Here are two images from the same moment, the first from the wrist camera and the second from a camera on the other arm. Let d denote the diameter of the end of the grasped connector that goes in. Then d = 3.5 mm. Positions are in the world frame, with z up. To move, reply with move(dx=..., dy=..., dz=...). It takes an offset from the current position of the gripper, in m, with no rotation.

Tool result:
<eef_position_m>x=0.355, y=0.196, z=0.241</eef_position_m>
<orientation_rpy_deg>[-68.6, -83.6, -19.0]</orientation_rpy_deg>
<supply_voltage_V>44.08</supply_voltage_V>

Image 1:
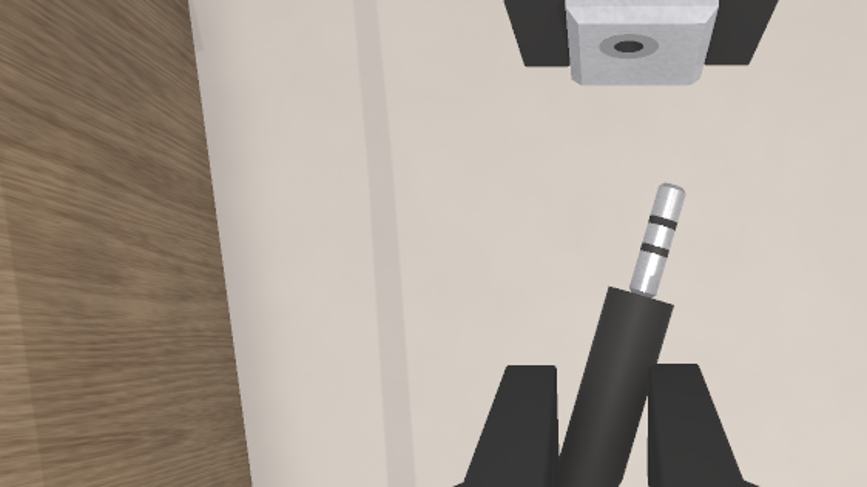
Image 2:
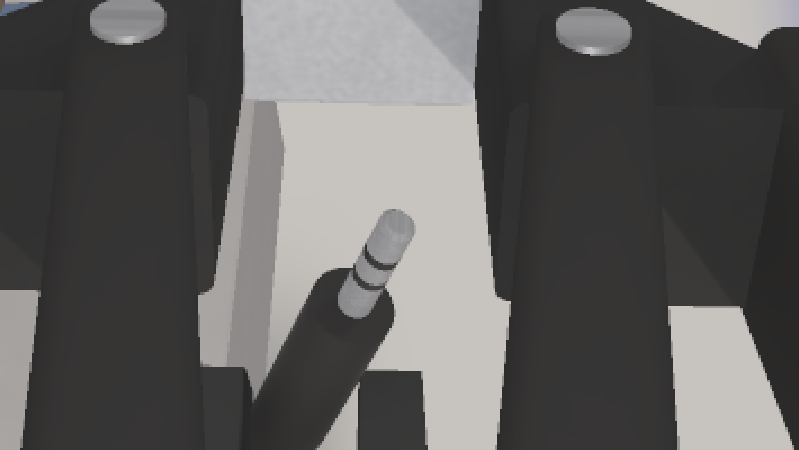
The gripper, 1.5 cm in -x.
move(dx=-0.015, dy=0.000, dz=0.000)
